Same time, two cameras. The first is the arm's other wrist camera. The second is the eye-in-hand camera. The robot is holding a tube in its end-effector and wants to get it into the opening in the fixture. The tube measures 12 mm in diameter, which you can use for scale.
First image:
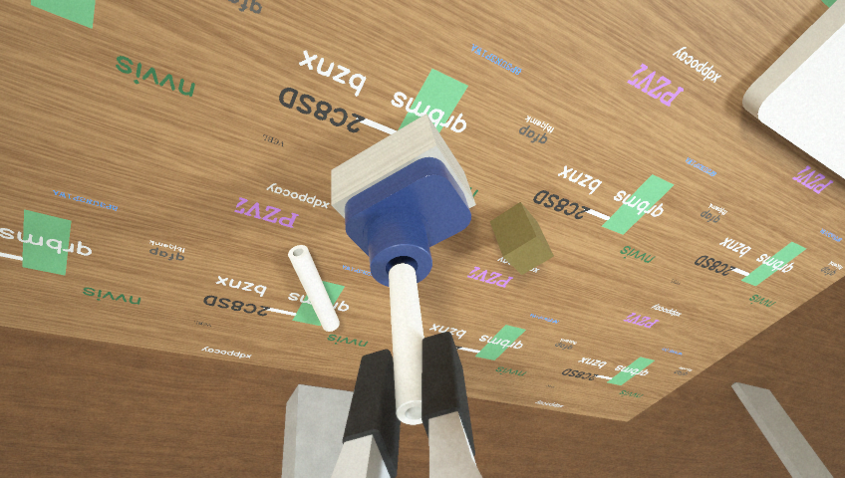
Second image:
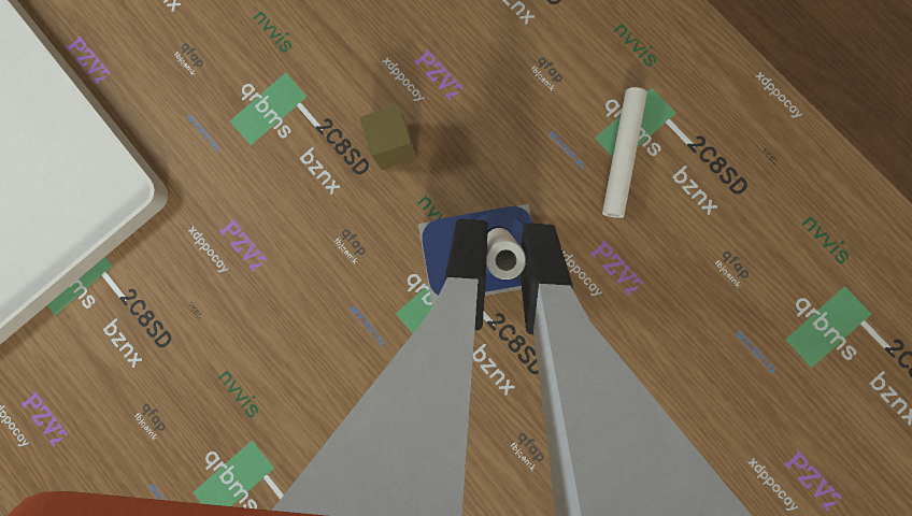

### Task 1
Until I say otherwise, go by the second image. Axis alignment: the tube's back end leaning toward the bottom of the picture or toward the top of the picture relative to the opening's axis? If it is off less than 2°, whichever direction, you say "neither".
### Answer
down
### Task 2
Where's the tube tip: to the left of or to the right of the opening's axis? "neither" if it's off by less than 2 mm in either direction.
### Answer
neither
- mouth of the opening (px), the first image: (401, 267)
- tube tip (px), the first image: (402, 274)
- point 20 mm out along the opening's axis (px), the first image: (406, 301)
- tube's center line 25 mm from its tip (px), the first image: (405, 311)
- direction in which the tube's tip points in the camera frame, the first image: [-0.09, -0.54, 0.84]
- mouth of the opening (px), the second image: (497, 242)
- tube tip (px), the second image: (499, 241)
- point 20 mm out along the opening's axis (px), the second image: (499, 237)
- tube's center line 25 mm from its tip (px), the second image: (500, 246)
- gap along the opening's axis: 4.2 mm
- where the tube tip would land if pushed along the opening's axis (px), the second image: (498, 242)
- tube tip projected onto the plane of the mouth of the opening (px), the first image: (401, 267)
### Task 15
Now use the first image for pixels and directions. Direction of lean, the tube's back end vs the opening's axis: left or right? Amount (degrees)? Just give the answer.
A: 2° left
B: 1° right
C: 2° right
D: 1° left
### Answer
A
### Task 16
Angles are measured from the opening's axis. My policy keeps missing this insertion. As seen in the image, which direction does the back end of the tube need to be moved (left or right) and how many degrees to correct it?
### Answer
Right, 2 degrees
